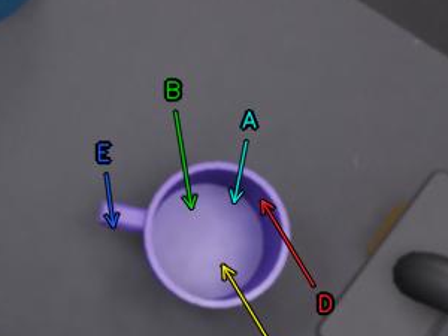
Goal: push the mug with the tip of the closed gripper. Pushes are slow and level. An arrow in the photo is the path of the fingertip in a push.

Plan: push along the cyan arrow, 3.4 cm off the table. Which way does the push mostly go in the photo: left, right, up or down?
down

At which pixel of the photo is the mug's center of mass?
(200, 236)

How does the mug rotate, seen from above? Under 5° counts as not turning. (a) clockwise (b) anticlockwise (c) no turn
a
